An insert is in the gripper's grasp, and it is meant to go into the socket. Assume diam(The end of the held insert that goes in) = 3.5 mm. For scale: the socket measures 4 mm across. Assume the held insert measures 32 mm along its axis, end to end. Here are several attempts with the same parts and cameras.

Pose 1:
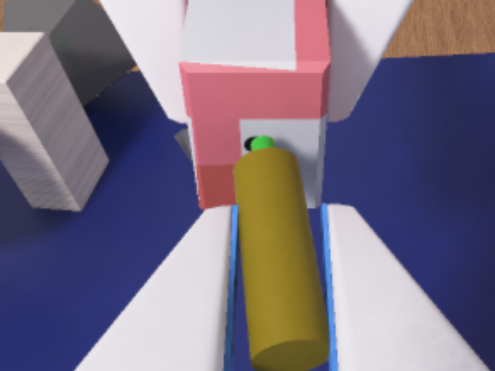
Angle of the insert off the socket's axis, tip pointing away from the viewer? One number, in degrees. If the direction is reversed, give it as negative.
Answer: -1

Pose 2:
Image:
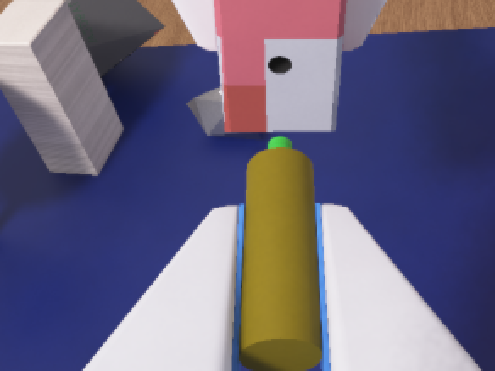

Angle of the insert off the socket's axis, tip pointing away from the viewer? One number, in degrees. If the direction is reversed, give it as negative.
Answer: 0

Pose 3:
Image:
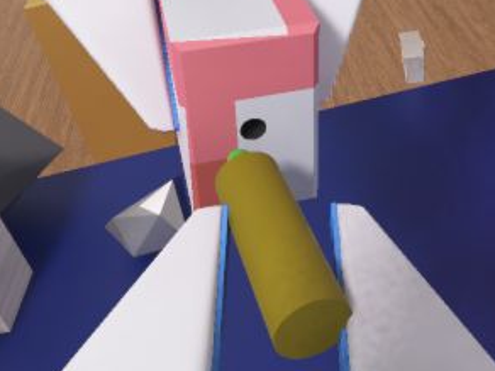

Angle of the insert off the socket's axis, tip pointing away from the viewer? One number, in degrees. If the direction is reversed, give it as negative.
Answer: 0
